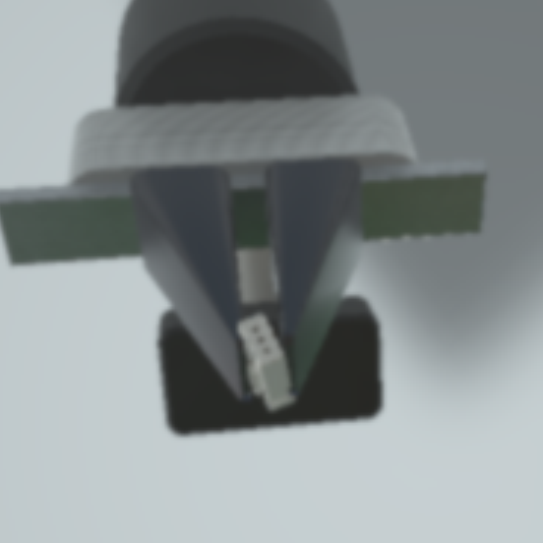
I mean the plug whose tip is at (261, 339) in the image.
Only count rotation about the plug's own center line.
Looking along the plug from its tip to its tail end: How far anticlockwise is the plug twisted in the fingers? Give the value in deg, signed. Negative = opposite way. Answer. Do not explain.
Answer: +19
